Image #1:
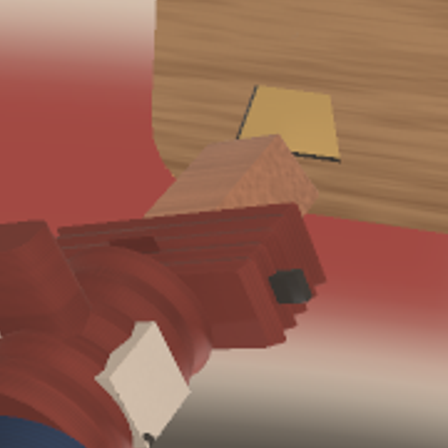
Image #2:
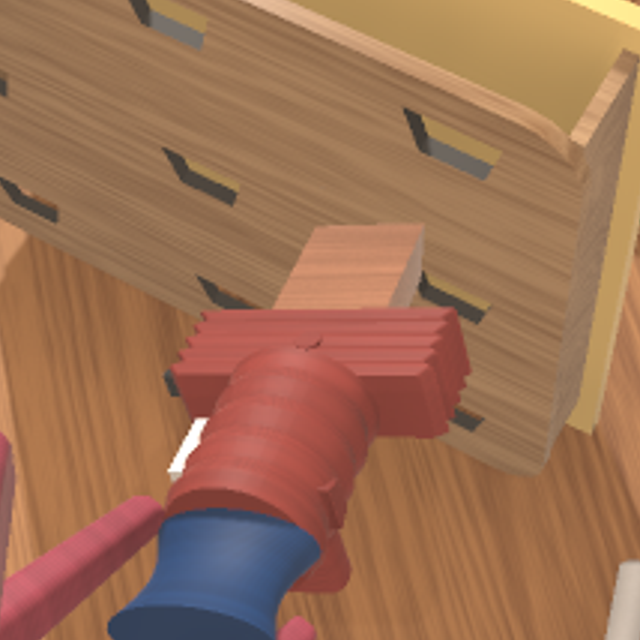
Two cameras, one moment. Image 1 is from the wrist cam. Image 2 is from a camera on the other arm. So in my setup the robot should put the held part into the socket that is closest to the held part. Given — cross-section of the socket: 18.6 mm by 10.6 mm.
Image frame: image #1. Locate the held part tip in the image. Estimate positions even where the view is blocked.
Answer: (257,168)
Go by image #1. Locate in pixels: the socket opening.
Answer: (289,122)
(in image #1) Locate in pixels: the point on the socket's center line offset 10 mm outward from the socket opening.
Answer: (277,133)
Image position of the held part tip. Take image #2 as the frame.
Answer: (378,250)
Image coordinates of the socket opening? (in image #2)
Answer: (451,147)
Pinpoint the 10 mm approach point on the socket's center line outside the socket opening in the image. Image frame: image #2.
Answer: (421,193)
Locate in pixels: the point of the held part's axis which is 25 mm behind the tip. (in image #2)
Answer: (330,351)
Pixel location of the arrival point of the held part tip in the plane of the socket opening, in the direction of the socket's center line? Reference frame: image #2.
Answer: (451,137)
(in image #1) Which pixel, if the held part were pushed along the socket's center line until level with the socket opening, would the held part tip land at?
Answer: (288,139)
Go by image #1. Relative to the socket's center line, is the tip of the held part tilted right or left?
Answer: right
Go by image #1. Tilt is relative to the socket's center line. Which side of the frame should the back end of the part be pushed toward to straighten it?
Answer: Right
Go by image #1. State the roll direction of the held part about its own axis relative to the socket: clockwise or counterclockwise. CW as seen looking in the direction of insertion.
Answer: counterclockwise
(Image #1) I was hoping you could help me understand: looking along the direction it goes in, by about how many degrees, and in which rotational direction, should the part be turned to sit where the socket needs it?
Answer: 21° clockwise
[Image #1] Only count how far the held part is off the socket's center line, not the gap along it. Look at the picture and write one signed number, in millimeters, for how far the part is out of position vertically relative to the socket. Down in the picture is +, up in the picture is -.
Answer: +2.7 mm
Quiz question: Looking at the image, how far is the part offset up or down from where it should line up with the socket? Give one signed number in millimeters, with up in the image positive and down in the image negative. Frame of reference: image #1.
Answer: -2.7 mm
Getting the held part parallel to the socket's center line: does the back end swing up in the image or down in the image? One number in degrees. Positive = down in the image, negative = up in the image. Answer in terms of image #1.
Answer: -20
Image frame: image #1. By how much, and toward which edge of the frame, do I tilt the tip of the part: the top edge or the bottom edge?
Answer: 20° toward the bottom edge
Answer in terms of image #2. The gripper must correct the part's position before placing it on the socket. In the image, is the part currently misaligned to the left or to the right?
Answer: To the left
